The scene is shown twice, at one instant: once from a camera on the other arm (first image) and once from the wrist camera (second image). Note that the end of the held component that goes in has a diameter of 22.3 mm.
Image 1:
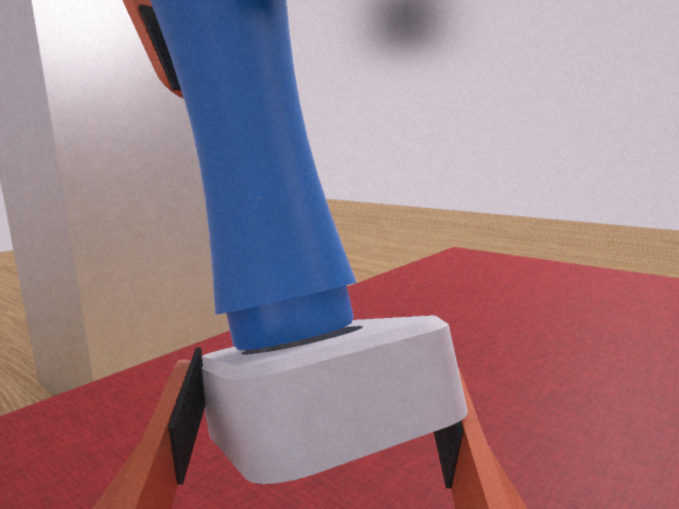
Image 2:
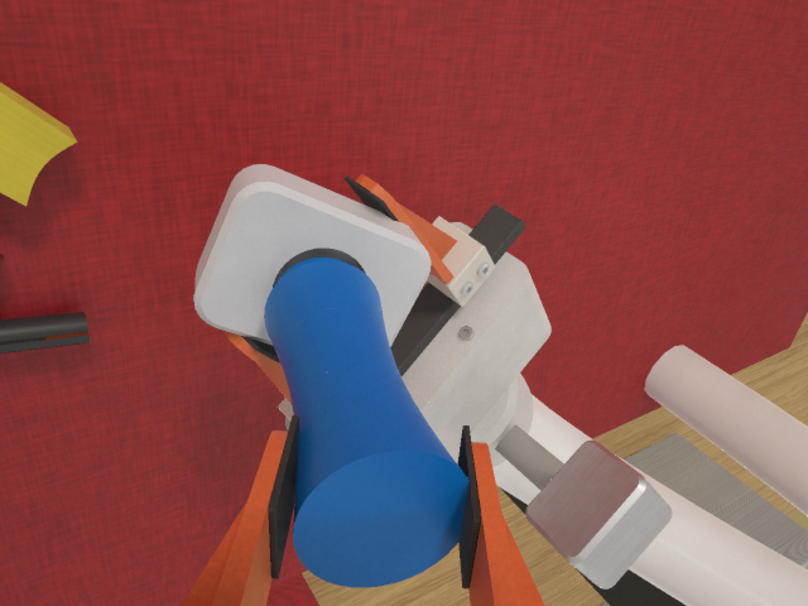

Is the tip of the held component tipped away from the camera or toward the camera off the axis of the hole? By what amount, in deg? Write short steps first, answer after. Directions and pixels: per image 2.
Tip at [319, 299]
50 mm back along its center line: [360, 437]
If it were straight, that would be at [360, 432]
The difference has a component of 5.1 px away from the camera
At about 4.73 px/mm, that's 5.1 / 4.73 = 1.1 mm
Its tail end leans asin(1.1 / 50) = 1° that way, so its tip points toward the camera
So: 1° toward
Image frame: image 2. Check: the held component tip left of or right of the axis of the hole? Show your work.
Tip at [319, 299], hole at [321, 293]
Gap along the axis ≈ 1.0 mm
Pushed straight in, it lands at [319, 297]
Its miss has a component of 3.6 px left
Scale that way ≈ 4.33 px/mm
Offset = 3.6 / 4.33 = 0.8 mm
So: Left
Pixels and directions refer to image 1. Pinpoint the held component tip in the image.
[295, 335]
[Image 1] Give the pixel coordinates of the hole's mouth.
[302, 339]
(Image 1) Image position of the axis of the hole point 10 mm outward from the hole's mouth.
[291, 285]
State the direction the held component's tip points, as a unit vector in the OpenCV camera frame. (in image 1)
[0.22, 0.97, -0.03]
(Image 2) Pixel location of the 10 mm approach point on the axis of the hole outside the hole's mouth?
[327, 313]
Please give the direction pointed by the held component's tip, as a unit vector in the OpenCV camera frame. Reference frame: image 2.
[-0.25, -0.47, 0.85]
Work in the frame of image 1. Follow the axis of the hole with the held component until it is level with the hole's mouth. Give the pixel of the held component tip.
[296, 341]
